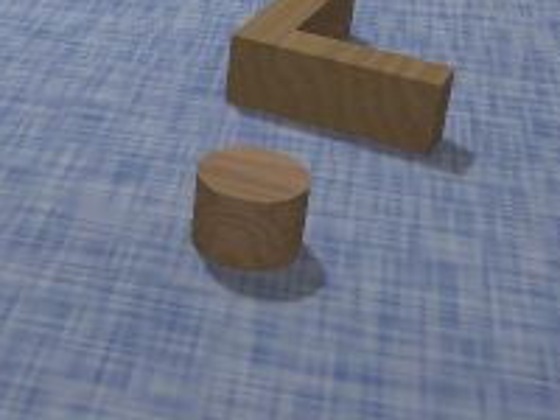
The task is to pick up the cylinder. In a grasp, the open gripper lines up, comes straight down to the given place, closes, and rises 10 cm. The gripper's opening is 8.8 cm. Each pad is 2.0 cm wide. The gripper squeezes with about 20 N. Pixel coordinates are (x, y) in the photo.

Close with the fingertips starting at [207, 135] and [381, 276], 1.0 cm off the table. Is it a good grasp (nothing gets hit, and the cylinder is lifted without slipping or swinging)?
Yes.
